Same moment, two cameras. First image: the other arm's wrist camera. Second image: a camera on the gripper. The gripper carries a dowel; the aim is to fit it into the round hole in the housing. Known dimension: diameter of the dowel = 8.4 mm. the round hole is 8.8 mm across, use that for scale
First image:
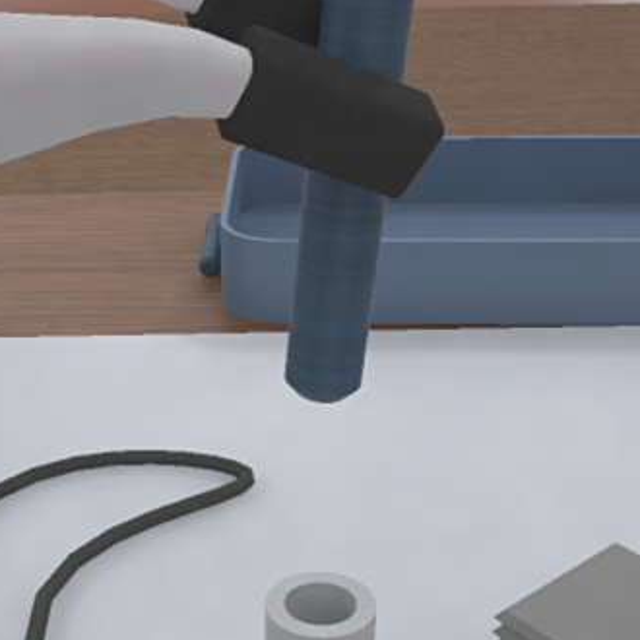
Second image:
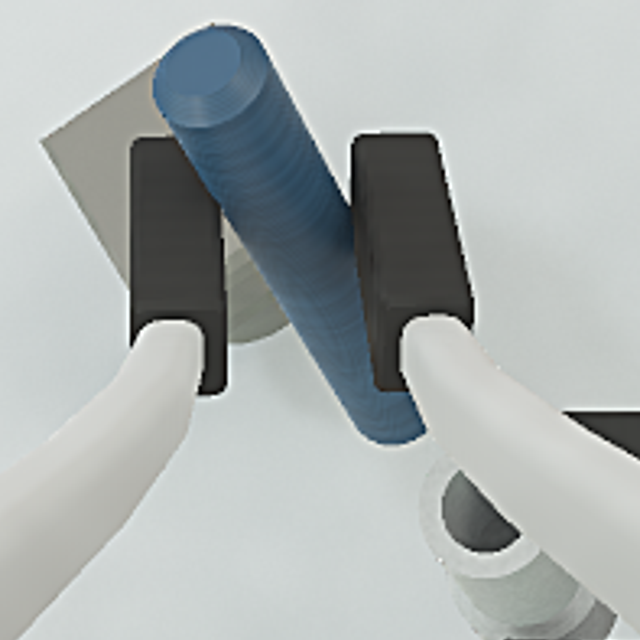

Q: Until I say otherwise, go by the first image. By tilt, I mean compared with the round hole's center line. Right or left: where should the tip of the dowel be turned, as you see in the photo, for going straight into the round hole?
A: right

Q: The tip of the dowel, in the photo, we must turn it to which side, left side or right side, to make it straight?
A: right

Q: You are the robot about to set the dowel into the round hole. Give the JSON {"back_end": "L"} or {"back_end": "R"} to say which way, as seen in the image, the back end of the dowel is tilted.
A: {"back_end": "R"}

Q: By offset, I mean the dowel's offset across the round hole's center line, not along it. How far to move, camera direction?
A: 1.1 mm toward the camera.
